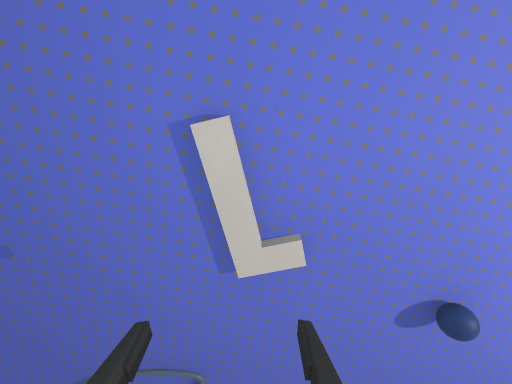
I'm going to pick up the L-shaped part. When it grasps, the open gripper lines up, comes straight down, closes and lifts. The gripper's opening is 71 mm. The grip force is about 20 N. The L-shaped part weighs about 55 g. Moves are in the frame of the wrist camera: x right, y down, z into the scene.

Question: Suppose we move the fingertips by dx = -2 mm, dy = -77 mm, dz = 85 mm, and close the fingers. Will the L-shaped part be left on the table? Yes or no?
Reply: No

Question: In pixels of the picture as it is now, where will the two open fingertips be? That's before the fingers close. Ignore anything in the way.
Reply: [193, 179] and [277, 178]

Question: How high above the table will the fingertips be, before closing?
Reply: 6 mm

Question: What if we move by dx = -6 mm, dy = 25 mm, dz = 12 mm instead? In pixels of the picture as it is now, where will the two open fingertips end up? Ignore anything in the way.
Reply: [149, 362] and [282, 361]

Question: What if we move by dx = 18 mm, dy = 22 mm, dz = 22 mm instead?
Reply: [198, 344] and [321, 343]

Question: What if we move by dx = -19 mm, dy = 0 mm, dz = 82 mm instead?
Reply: [171, 271] and [257, 270]

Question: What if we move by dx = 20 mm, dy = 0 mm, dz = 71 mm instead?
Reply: [216, 276] and [307, 275]
